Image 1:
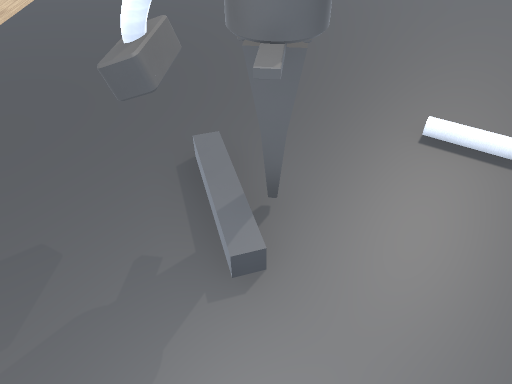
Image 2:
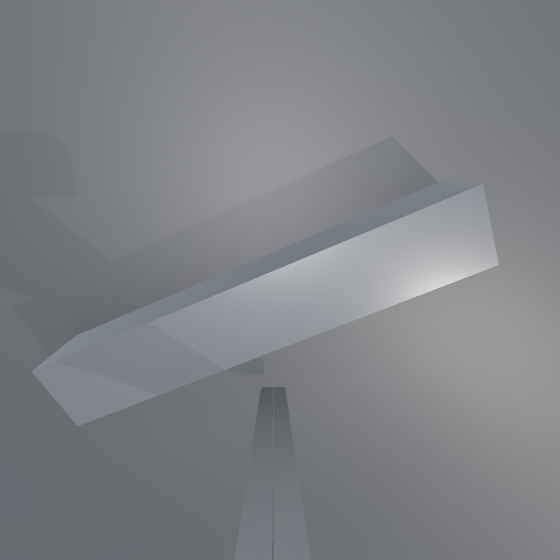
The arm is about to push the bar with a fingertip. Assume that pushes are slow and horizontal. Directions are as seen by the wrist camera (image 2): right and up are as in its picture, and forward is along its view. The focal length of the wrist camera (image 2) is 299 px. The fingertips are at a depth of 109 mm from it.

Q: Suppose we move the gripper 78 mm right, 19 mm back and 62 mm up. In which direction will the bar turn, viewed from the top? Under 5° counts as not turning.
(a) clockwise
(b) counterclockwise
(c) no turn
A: c

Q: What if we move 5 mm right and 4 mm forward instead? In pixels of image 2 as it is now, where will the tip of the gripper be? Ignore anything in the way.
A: [287, 389]

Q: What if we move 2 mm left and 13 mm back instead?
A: [266, 408]

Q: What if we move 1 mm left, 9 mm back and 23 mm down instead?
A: [269, 470]
